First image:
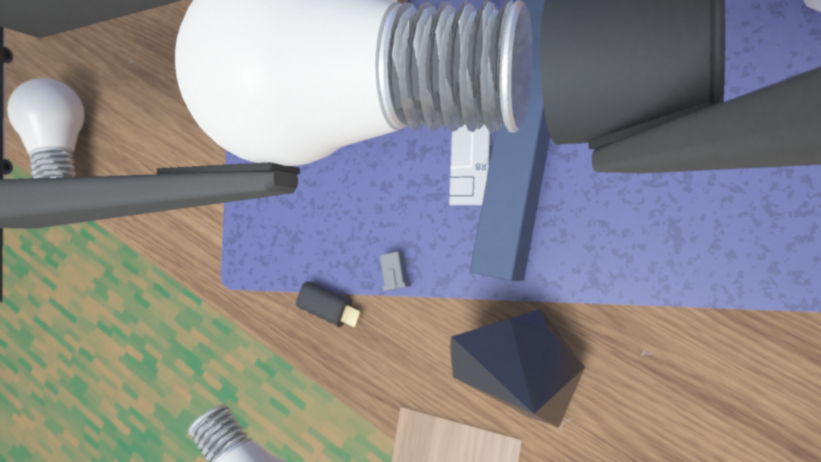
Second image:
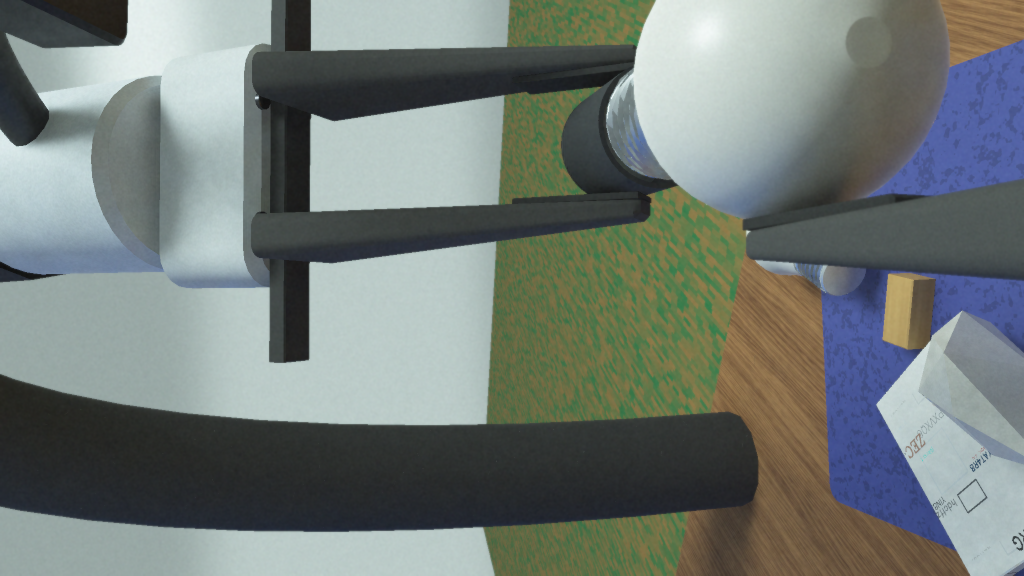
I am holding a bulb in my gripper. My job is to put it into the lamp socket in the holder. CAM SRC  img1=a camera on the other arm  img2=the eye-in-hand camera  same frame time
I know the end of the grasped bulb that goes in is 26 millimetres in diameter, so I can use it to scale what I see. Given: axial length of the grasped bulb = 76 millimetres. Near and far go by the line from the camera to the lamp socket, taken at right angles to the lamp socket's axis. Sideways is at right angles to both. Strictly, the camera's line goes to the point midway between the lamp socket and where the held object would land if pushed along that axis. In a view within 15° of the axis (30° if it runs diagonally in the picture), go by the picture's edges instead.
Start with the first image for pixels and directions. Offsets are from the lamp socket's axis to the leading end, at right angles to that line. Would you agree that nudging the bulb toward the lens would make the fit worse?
Yes
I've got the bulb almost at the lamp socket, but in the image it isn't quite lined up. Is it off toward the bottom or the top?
top
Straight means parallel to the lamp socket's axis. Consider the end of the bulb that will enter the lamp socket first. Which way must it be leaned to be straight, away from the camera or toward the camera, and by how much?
Toward the camera, 3°
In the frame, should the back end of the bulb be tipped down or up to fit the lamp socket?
down
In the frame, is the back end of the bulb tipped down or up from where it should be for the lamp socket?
up
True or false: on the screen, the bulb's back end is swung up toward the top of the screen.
True
